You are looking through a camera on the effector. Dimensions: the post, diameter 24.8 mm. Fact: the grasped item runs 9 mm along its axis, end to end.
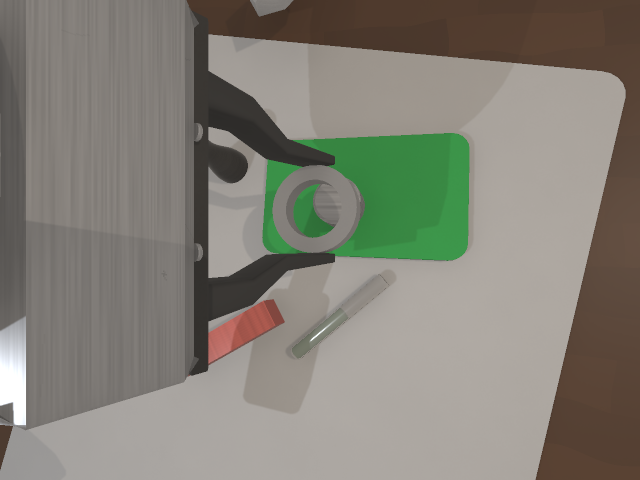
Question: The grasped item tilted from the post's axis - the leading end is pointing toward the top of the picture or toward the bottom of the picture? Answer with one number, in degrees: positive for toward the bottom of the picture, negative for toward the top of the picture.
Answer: -2
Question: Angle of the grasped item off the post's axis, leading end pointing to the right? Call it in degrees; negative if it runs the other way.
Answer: 2
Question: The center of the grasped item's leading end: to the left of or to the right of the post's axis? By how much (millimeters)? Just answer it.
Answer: Left, 4.2 mm
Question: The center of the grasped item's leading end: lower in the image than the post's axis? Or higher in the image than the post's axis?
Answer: Lower
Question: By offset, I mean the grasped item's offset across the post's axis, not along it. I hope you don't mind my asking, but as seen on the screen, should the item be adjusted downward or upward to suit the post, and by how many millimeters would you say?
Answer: Upward, 8.9 mm
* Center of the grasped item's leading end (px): (319, 211)
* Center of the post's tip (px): (335, 199)
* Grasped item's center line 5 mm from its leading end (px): (315, 209)
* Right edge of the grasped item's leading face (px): (360, 209)
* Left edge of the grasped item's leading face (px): (280, 213)
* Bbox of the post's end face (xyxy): [315, 178, 356, 220]
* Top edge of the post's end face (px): (335, 178)
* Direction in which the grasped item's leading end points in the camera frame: [0.29, 0.06, 0.95]
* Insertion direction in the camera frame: [0.25, 0.10, 0.96]
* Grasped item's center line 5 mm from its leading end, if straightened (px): (316, 209)
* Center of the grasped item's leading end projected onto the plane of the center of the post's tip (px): (327, 217)
